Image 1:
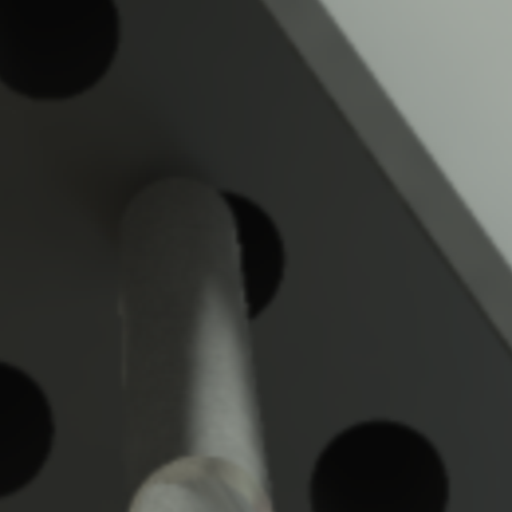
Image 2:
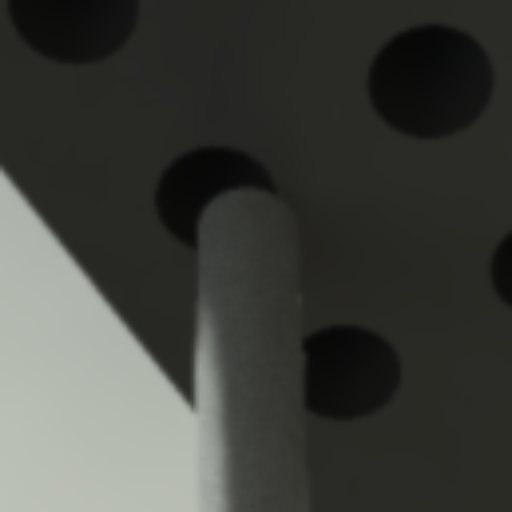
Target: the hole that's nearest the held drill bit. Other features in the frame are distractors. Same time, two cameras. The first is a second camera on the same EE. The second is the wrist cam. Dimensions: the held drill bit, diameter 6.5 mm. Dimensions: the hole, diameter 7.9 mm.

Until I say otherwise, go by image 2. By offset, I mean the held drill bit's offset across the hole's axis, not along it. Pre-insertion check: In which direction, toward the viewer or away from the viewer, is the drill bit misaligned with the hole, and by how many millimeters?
Away from the viewer, 1.8 mm
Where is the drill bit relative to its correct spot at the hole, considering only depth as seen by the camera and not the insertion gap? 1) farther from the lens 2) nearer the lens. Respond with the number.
1
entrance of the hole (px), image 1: [215, 260]
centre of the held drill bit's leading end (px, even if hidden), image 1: [177, 231]
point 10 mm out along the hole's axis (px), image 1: [223, 338]
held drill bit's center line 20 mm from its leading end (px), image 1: [189, 393]
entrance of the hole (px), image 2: [216, 200]
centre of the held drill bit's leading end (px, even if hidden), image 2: [248, 226]
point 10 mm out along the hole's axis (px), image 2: [216, 293]
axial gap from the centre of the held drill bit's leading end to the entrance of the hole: 0.2 mm
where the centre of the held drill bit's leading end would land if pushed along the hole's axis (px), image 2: [248, 225]
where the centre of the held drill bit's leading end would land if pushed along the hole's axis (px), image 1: [176, 230]
